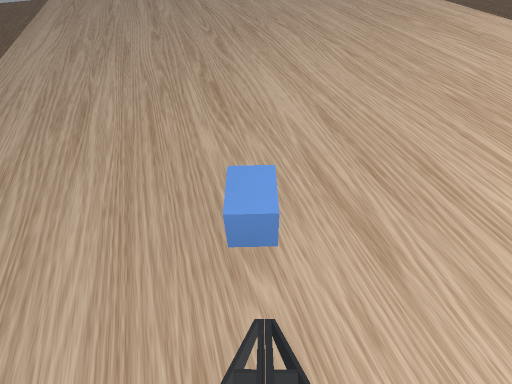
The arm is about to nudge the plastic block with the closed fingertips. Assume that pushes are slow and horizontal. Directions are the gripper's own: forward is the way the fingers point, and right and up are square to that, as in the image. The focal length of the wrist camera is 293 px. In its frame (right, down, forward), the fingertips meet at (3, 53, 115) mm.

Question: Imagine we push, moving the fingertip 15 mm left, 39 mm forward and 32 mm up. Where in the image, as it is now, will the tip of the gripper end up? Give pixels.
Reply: (234, 226)

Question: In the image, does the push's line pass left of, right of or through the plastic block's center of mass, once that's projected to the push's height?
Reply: Left of it

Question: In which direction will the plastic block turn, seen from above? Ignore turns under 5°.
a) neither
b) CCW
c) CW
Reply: c
